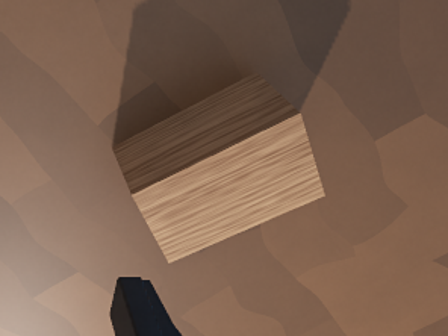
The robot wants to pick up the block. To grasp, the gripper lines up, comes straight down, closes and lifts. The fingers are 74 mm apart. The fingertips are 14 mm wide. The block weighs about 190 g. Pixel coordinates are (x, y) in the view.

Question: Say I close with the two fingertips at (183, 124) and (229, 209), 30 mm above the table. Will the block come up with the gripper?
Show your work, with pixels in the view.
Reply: Way in: clear.
The fingers overlap it by 27 mm from their tips.
Width at the pads: 60 mm
Once gripped, the pads press on it head-on.
Weight: about 190 g
Center of mass: (211, 170), 3 mm horizontally from the middle of where it's gripped
The pads can hold that.
Answer: Yes
